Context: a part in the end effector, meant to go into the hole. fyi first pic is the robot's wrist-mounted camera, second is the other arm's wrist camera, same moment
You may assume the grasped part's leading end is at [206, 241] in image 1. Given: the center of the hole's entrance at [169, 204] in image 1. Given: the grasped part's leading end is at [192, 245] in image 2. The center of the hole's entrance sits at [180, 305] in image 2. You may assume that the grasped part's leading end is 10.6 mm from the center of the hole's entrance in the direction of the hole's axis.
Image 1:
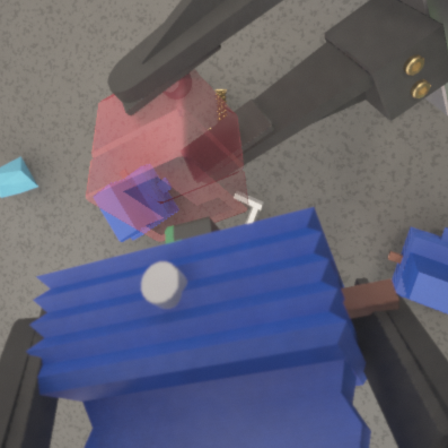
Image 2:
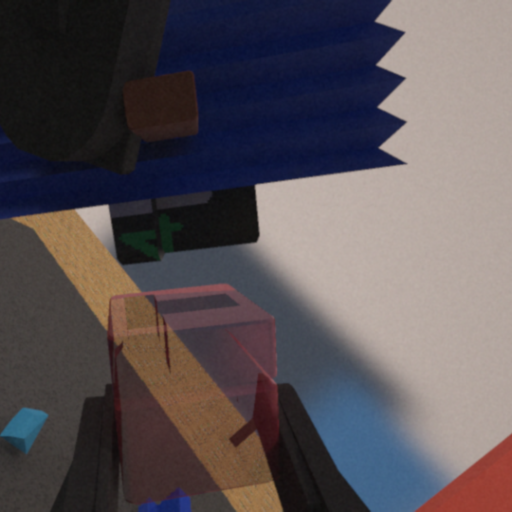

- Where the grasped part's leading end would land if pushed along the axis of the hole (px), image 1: [203, 187]
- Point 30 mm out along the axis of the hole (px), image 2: [165, 113]
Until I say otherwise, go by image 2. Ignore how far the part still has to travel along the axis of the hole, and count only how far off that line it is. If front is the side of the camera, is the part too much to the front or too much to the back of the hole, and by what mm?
Too much to the front, 8.1 mm.
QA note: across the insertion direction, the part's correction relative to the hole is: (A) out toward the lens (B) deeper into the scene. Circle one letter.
B
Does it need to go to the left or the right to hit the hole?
left
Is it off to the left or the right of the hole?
right
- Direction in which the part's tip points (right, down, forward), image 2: [0.14, 0.97, 0.18]
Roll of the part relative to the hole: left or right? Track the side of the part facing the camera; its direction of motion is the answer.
Left
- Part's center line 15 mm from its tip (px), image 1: [216, 337]
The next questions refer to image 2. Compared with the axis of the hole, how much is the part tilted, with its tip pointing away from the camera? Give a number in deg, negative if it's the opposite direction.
2
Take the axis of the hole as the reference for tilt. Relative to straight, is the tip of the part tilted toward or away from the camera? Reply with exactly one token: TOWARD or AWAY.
AWAY
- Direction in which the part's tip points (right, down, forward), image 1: [-0.08, -0.80, 0.60]
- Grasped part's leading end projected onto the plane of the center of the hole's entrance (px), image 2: [197, 320]
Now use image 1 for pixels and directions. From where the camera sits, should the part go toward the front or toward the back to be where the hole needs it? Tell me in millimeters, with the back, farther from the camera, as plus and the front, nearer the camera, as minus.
+5.6 mm
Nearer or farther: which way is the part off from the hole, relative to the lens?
Nearer
